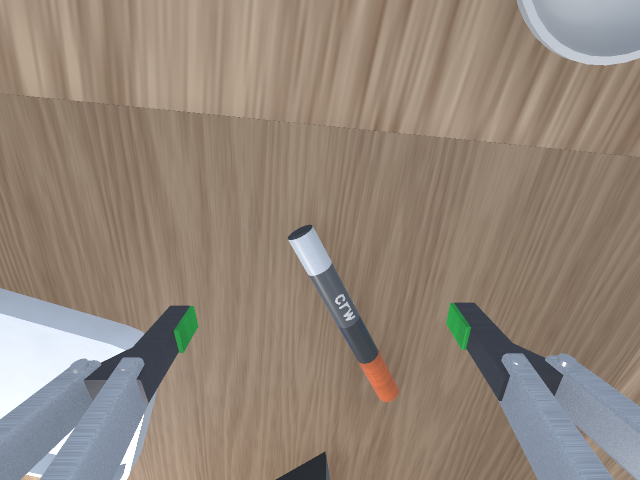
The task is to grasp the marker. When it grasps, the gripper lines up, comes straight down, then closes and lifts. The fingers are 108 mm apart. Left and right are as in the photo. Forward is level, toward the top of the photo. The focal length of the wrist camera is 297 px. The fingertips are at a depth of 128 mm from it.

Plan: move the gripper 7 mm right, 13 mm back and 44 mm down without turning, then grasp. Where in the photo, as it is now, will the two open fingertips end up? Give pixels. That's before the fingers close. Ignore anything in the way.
(240, 287) and (425, 285)

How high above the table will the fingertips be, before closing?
16 mm

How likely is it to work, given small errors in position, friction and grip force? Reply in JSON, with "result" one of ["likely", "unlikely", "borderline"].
{"result": "unlikely"}
